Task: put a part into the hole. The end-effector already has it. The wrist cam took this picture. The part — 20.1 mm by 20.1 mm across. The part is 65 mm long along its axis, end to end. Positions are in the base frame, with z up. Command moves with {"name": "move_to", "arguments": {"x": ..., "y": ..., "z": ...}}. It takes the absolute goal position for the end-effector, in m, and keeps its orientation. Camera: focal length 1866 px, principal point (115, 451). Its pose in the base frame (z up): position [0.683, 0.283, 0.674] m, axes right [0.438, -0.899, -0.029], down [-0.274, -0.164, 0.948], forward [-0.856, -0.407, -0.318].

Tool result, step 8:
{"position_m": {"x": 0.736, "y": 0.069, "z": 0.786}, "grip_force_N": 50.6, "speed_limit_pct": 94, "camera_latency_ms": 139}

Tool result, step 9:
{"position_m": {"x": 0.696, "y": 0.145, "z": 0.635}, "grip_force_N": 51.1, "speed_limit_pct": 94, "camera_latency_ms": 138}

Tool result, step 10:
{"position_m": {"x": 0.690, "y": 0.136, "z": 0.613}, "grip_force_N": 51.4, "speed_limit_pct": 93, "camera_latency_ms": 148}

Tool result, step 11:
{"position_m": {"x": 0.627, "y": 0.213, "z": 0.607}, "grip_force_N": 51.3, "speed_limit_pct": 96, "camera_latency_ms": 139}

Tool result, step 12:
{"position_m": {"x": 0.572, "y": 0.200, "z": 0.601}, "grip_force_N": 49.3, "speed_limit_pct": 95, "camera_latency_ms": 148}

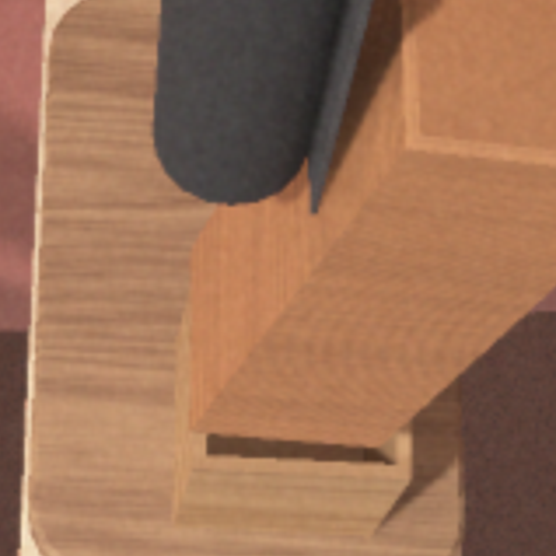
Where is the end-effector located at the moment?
{"x": 0.572, "y": 0.200, "z": 0.601}

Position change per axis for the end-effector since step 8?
{"x": -0.164, "y": 0.131, "z": -0.185}

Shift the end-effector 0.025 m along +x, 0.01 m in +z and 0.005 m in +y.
{"name": "move_to", "arguments": {"x": 0.597, "y": 0.205, "z": 0.611}}
